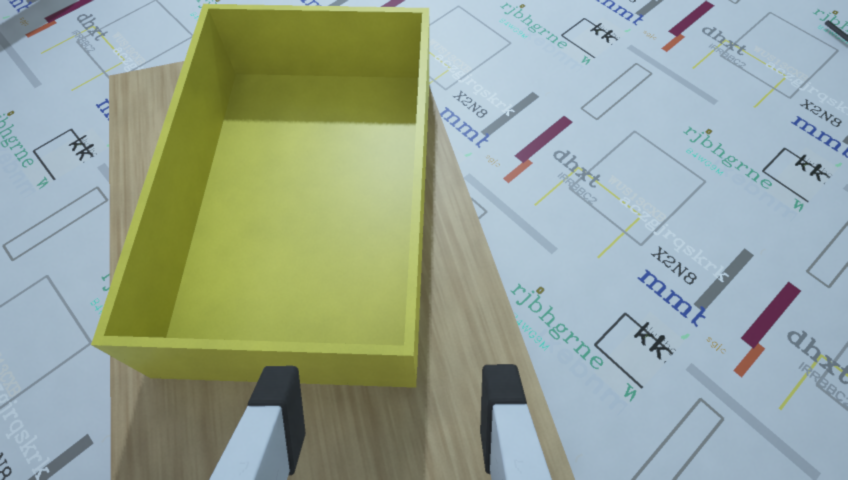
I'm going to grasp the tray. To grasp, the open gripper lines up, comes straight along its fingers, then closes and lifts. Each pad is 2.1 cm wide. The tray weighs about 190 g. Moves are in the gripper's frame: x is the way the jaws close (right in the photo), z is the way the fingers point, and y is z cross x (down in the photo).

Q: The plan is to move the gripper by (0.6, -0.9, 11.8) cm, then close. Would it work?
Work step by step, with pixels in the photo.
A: Open fingertips: (365, 222) and (470, 221)
Their height above the table: 4.5 cm
Way in: clear.
The fingers overlap it by 2.5 cm from their tips.
Width at the pads: 0.4 cm
Once gripped, the pads press on it head-on.
Weight: about 190 g
Center of mass: (303, 188)
The pads can hold that.
Answer: Yes
